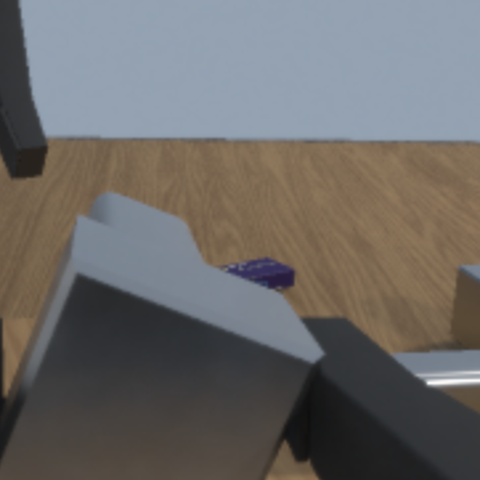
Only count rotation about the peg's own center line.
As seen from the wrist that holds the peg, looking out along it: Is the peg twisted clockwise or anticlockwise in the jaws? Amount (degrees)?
Clockwise, 22°
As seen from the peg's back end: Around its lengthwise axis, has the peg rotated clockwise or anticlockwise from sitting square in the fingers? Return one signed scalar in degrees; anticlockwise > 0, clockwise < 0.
-22
